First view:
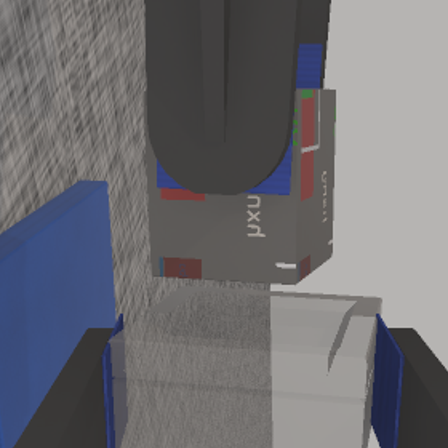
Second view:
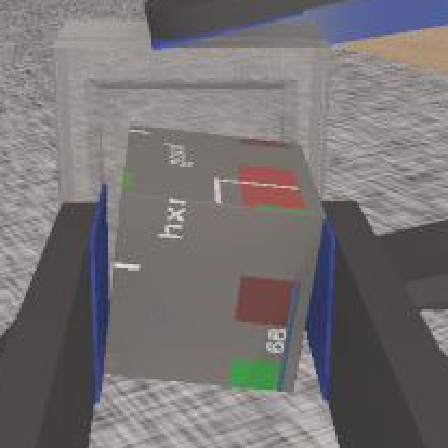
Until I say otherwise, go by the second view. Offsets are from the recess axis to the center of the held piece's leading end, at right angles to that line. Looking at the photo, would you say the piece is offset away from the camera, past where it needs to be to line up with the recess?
Yes
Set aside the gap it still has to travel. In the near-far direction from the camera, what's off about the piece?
It's too far from the camera.
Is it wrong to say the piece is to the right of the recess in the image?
No
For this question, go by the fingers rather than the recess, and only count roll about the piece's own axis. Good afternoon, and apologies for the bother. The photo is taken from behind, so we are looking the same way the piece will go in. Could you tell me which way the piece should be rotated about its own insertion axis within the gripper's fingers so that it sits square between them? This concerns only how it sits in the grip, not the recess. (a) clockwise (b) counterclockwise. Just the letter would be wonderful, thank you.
b
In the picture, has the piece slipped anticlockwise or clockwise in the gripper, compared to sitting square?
clockwise
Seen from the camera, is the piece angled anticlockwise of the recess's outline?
No
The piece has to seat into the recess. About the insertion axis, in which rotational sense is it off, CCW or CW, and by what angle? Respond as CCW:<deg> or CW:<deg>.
CW:7
